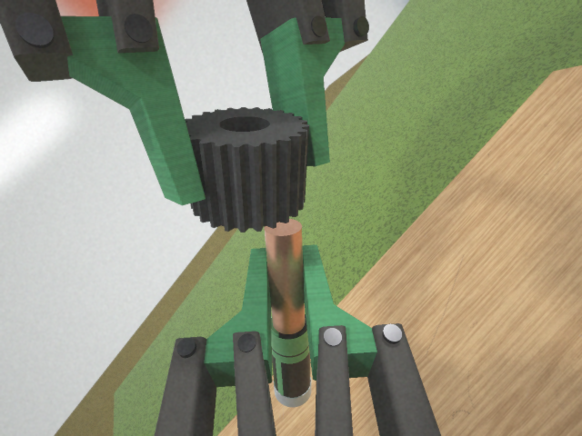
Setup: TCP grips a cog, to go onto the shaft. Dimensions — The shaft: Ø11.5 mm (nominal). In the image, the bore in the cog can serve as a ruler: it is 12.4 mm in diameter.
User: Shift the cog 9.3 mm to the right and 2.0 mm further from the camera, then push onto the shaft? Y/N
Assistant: No. Swing the cog's tail end 3.0° to the left and 8.3° further from the camera, pivoting on its leading end. Then make that move, and slide it straight on.
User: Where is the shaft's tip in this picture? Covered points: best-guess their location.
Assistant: (282, 226)
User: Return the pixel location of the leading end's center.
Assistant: (248, 199)
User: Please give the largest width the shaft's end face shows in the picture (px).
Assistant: 38 px
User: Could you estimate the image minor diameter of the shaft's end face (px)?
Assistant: 17 px
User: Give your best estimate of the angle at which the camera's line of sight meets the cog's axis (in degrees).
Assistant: 59.7°
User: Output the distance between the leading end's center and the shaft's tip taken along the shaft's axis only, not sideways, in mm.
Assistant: 10.7 mm
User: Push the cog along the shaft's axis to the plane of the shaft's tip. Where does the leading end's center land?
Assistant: (252, 232)
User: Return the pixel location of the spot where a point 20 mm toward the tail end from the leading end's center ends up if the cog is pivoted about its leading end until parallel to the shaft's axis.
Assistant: (241, 127)
